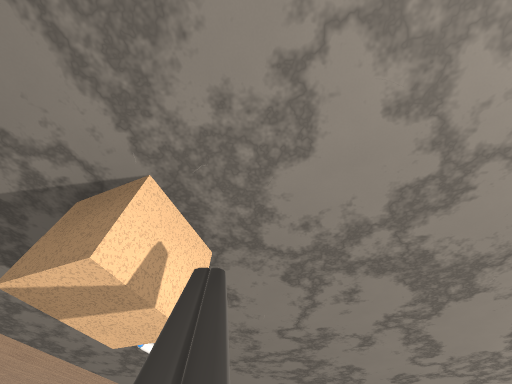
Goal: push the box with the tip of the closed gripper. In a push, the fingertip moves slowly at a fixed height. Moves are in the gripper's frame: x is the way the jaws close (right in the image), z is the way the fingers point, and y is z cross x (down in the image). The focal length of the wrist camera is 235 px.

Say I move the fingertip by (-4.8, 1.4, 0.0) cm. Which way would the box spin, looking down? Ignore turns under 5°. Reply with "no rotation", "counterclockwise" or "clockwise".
counterclockwise
